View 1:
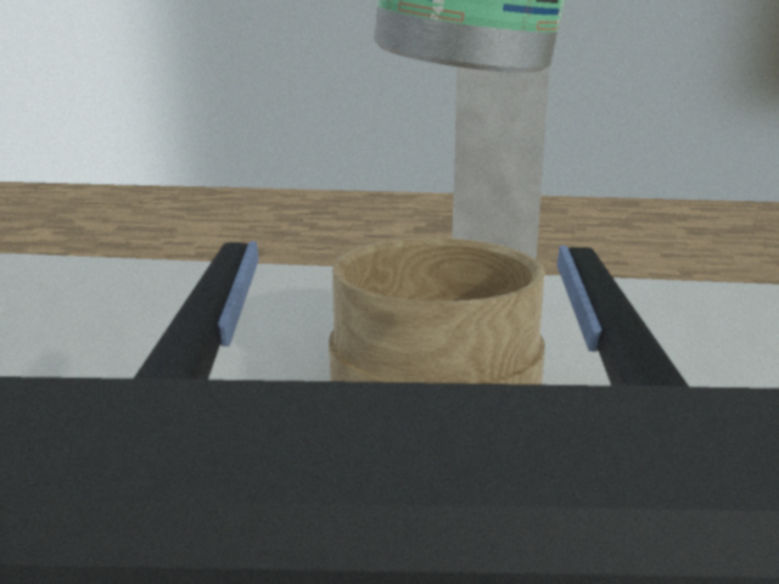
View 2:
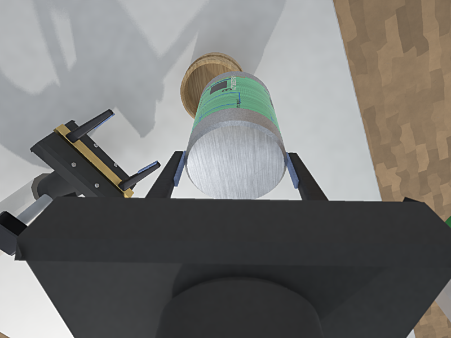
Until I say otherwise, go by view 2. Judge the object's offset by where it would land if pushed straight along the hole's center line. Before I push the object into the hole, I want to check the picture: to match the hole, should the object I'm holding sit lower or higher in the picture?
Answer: lower

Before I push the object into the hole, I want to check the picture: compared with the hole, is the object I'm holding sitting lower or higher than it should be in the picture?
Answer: higher

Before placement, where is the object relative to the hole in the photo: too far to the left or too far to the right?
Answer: It's too far to the right.

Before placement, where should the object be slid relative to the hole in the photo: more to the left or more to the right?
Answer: It should be slid more to the left.

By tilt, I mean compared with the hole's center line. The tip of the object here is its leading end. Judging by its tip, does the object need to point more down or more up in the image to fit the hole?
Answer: down

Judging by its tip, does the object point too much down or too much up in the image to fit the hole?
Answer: up
